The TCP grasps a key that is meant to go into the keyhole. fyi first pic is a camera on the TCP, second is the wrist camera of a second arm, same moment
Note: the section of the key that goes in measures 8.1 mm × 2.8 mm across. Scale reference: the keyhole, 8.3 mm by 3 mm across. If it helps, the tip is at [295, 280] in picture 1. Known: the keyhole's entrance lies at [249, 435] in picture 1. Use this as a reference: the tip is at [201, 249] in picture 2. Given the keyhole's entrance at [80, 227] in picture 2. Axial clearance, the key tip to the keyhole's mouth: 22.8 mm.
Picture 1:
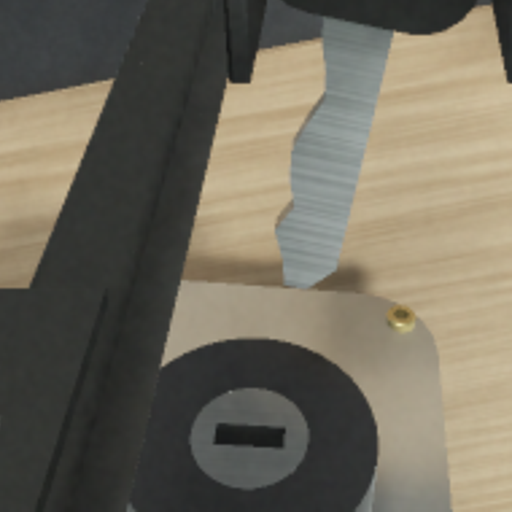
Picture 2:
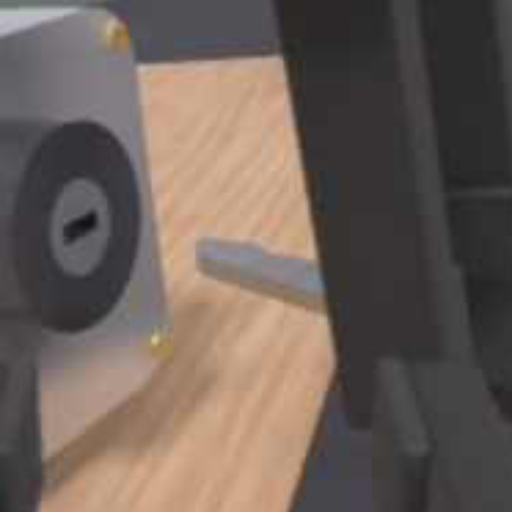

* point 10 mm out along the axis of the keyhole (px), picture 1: [255, 368]
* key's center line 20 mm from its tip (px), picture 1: [334, 117]
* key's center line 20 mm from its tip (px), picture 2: [327, 289]
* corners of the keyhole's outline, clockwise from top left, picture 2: [62, 226], [95, 208], [98, 227], [65, 246]
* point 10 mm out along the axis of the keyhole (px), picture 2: [138, 232]
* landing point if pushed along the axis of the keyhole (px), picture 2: [64, 236]
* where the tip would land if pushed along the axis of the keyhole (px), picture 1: [282, 437]
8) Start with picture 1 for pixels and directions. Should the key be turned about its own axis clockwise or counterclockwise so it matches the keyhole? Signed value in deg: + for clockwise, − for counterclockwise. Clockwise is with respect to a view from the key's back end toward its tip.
0
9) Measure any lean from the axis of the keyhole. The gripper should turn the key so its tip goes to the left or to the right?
So the tip goes to the right.
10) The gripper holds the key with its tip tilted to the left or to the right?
The tip is tilted to the left.
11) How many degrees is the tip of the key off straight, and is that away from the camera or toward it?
7°, toward the camera
